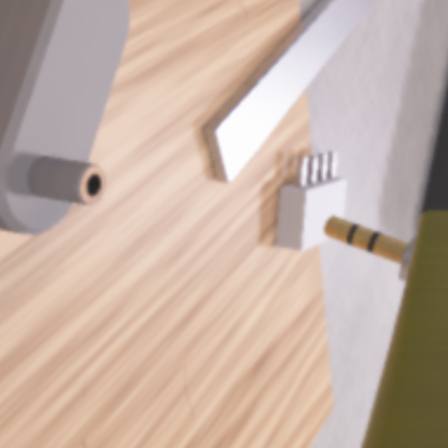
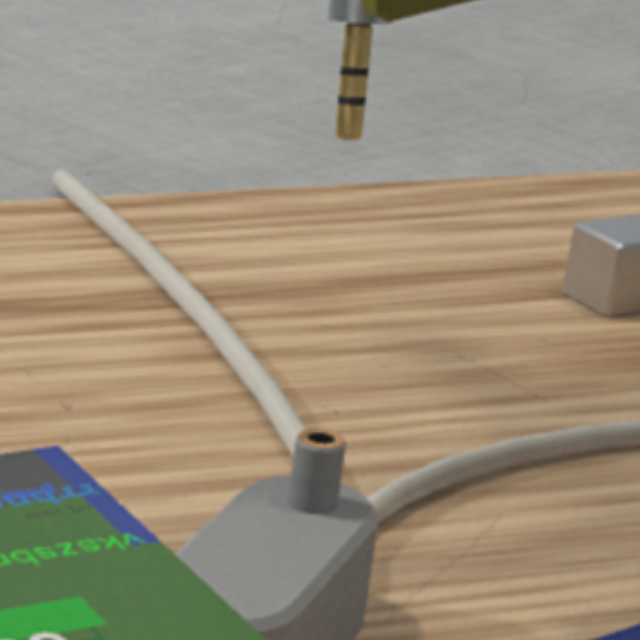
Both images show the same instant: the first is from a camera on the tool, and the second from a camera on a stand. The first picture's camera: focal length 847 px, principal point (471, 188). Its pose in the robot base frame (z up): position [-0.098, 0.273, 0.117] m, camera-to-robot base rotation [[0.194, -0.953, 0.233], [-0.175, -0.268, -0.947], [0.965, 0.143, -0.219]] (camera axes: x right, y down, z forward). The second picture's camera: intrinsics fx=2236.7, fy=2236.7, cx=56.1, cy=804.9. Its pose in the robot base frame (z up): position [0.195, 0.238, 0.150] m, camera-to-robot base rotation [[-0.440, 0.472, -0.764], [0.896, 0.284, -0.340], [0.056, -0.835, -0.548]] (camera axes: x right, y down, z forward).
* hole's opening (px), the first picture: (93, 184)
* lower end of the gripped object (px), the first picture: (326, 224)
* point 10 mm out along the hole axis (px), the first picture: (147, 193)
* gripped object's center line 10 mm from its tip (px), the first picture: (385, 246)
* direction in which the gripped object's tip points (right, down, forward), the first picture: [-0.93, -0.33, 0.17]
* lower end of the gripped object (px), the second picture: (347, 139)
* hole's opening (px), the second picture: (321, 438)
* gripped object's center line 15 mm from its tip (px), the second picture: (360, 13)
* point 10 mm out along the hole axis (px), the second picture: (330, 369)
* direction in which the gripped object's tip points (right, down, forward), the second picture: [-0.05, 0.93, 0.37]
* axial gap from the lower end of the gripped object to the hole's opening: 40.5 mm
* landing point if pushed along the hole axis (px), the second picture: (309, 436)
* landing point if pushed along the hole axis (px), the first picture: (99, 187)

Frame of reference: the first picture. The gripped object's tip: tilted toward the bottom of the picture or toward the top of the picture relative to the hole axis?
up

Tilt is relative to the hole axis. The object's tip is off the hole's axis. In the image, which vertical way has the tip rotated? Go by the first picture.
Up

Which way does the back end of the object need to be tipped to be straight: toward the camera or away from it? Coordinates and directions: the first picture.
The back end needs to be tipped toward the camera.

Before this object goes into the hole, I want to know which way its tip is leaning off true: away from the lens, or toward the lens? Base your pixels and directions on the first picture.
Toward the lens

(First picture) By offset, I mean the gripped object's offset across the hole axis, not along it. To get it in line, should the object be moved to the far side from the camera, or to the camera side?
To the camera side, 1.6 mm.

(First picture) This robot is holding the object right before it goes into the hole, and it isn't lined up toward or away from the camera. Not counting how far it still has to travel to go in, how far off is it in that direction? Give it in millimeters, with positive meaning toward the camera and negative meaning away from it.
-1.6 mm
